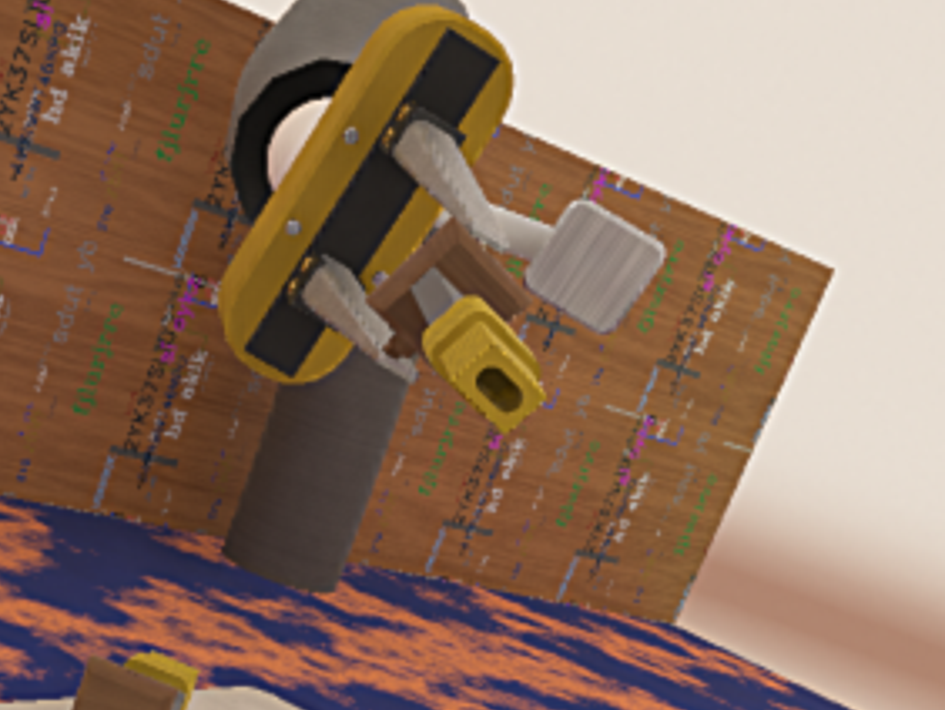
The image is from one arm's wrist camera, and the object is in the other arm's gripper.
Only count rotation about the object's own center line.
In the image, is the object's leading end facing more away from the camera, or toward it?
toward

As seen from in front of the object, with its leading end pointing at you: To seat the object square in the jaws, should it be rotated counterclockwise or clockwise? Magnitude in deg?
counterclockwise, 13.2 degrees

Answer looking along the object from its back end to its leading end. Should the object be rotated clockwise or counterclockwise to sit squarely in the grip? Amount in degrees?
clockwise, 13.2 degrees
